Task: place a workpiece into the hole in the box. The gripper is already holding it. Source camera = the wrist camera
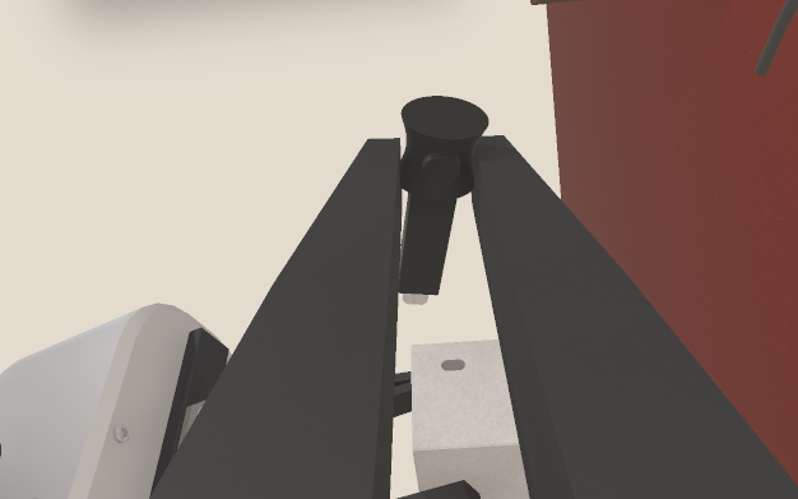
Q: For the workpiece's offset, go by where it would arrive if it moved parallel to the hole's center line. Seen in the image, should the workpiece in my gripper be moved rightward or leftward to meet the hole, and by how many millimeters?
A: Rightward, 6.8 mm
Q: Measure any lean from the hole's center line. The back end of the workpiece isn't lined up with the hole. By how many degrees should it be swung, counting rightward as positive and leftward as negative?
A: -10°
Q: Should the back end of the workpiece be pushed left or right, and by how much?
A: Left, 10°
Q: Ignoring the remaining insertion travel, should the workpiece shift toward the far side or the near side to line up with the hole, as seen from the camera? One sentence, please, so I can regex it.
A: It should shift toward the far side.
